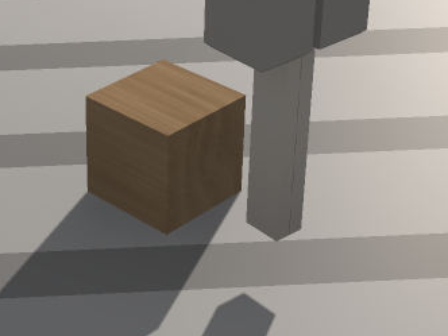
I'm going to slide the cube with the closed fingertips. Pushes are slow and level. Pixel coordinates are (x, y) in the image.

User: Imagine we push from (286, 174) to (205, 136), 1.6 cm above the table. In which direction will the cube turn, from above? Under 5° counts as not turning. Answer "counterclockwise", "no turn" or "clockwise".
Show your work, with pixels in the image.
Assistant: In the image, it goes mostly left.
The center of mass is at (164, 144). Projected to the push's height, it's at (164, 135).
The push's line passes above the center of mass.
Pushing left, above the center of mass, turns it counterclockwise.
Answer: counterclockwise
